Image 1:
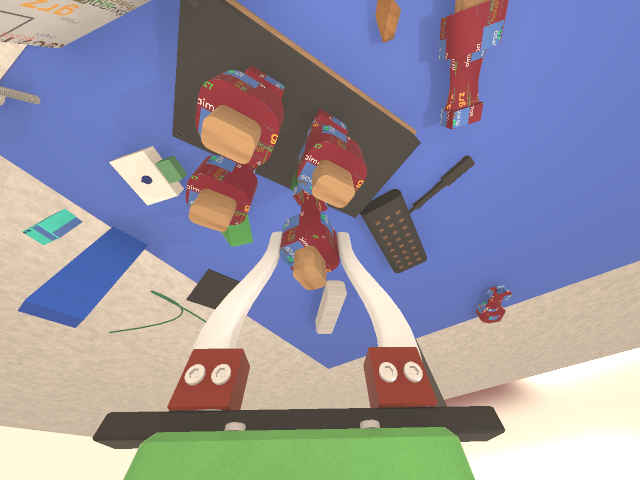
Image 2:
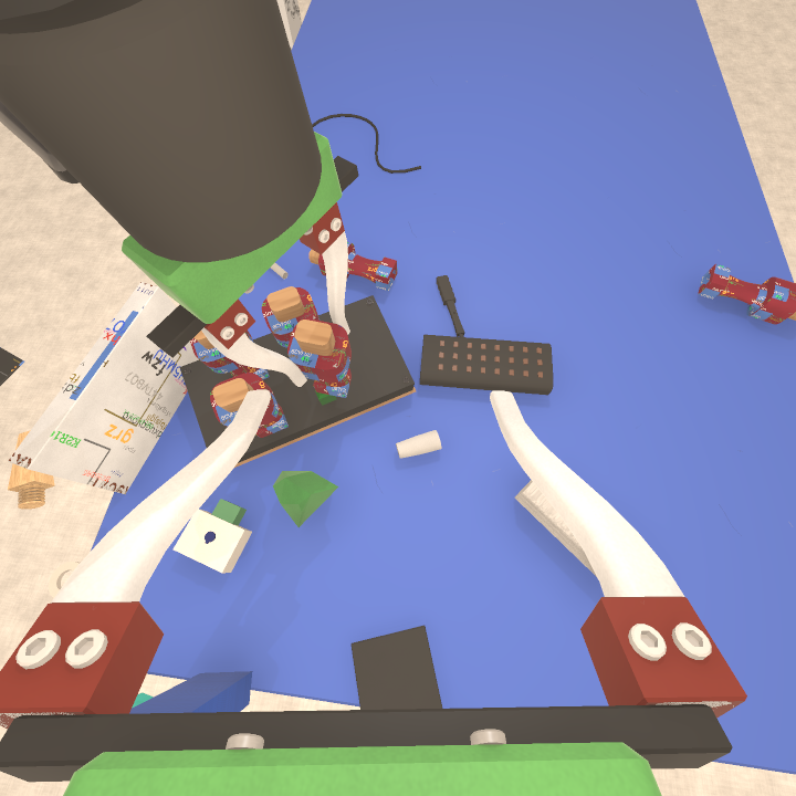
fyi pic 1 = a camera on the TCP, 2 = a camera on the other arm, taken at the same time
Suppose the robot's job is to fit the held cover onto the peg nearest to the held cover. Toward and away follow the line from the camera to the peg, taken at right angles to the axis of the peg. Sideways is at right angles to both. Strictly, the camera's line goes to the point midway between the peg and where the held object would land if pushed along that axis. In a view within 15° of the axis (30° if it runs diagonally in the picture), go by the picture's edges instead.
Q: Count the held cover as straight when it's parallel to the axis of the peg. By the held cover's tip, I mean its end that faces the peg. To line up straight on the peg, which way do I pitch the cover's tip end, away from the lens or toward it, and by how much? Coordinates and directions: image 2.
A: Away from the lens, 2°
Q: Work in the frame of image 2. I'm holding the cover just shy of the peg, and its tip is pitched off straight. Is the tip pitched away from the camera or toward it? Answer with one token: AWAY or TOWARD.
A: TOWARD
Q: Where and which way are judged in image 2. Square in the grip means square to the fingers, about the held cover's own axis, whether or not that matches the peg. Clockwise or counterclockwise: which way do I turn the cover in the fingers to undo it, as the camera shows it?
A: clockwise
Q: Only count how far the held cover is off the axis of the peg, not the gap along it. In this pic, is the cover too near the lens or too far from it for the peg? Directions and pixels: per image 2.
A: Too far
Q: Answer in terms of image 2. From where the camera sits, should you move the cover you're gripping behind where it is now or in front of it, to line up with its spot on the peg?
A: In front
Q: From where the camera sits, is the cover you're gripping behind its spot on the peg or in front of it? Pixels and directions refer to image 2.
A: Behind
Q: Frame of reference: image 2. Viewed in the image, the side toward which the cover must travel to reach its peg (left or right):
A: Left
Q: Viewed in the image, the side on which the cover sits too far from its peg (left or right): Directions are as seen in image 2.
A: Right
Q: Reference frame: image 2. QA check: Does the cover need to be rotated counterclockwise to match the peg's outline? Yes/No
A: Yes
